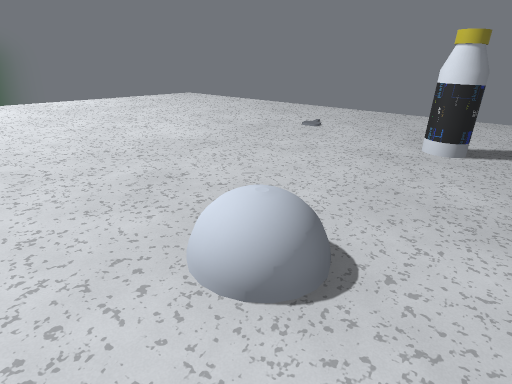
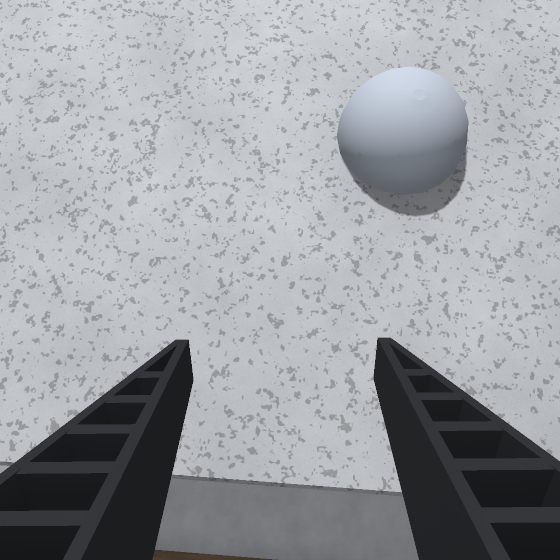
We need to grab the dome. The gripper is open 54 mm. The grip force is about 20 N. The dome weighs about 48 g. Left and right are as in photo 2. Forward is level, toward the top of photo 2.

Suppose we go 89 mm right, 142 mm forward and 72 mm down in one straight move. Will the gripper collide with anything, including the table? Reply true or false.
true
